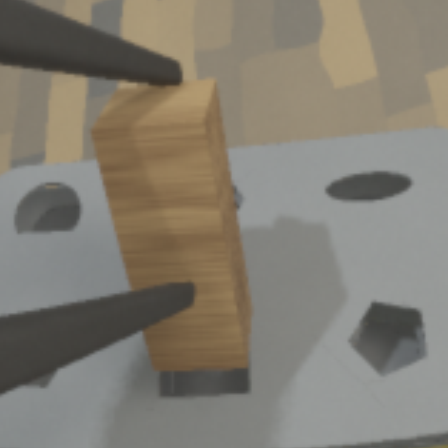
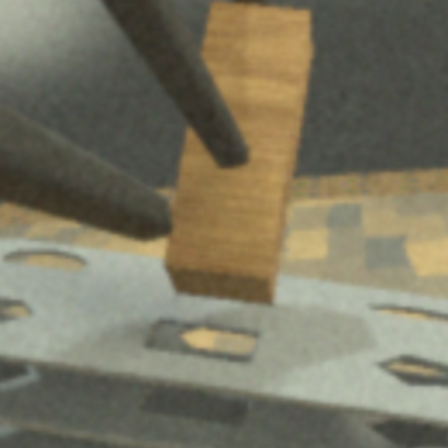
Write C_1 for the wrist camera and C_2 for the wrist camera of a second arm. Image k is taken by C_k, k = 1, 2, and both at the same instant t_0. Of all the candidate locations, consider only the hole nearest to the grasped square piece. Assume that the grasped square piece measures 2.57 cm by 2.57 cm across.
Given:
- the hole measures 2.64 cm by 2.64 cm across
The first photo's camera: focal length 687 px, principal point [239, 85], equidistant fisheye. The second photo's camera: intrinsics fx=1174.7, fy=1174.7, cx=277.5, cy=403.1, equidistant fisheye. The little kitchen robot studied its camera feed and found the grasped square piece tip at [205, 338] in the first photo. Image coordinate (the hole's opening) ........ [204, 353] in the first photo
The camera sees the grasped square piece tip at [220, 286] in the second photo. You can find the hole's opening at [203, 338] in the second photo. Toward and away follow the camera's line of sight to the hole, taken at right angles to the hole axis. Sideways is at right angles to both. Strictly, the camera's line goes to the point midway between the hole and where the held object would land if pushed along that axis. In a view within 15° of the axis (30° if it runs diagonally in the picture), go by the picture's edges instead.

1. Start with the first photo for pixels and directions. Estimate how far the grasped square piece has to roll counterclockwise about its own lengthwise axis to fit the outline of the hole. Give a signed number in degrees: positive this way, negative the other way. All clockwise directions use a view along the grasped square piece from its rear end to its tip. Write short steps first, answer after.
Across its tip, its midline runs from [161, 340] to [250, 336]
Matched to the hole, that would run from [160, 341] to [250, 335]
So it's rolled about 2° clockwise
Answer: 2
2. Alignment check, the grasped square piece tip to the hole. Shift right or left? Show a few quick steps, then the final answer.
Tip at [205, 338], hole at [204, 353]
Gap along the axis ≈ 14.2 mm
Pushed straight in, it lands at [213, 352]
Its miss has a component of 8.1 px right
Scale that way ≈ 3.29 px/mm
Offset = 8.1 / 3.29 = 2.5 mm
Answer: left
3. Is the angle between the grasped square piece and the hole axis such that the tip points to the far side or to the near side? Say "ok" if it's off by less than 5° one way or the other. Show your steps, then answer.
If it were straight, the grasped square piece would be seen about 20° from end-on
It's seen about 49° from end-on
Its rear end leans 49 - 20 = 29° to the far side, so its tip points to the near side
Answer: near side
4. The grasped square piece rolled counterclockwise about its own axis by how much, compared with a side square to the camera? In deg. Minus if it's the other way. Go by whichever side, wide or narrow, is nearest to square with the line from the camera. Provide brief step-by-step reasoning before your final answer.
Across its tip, its midline runs from [161, 340] to [250, 336]
Square to the camera, that would run from [160, 347] to [249, 329]
So it's rolled about 14° clockwise
Answer: -14
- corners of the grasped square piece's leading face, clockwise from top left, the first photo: [167, 312], [252, 307], [247, 368], [153, 371]
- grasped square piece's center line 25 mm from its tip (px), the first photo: [189, 269]
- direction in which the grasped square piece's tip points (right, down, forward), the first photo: [0.13, 0.93, 0.35]
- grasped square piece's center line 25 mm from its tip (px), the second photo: [235, 192]
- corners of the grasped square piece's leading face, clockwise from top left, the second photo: [163, 264], [269, 278], [273, 306], [175, 293]
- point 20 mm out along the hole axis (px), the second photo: [211, 262]
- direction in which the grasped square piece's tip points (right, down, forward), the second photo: [-0.14, 0.97, -0.17]
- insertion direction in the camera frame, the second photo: [-0.13, 0.92, 0.36]
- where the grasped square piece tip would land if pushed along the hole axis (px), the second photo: [214, 340]
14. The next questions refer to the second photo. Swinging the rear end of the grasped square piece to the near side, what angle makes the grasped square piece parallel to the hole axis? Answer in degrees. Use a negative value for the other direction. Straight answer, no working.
31
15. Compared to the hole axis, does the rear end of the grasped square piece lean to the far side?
yes
